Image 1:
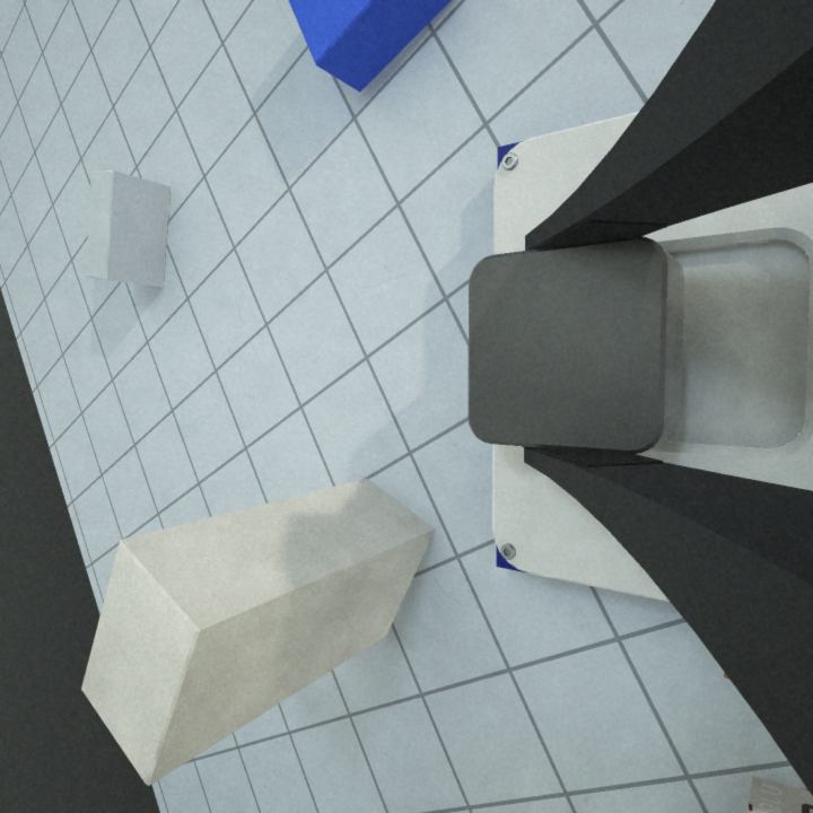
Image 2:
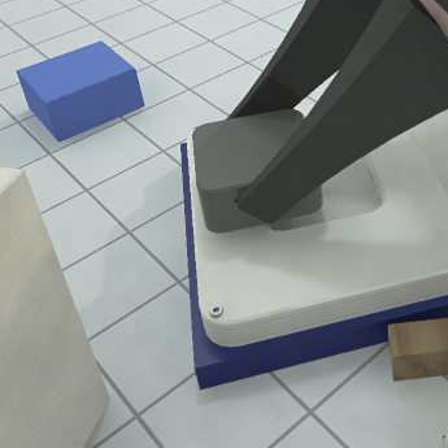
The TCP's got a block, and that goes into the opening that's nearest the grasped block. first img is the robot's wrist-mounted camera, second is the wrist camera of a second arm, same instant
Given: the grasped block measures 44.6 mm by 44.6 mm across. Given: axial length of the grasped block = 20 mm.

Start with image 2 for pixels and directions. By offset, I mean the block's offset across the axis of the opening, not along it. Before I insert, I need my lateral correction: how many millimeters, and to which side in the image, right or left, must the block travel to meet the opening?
22.7 mm, right
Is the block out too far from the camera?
No
